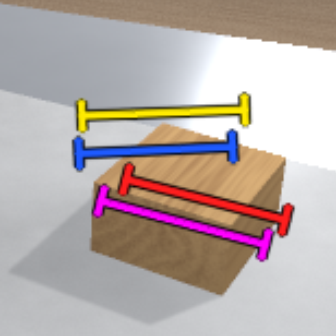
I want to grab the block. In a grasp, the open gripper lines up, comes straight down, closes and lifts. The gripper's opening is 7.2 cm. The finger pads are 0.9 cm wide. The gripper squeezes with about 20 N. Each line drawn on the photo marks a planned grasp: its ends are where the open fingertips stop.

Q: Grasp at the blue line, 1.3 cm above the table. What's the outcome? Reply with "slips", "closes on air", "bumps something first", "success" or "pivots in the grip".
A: closes on air
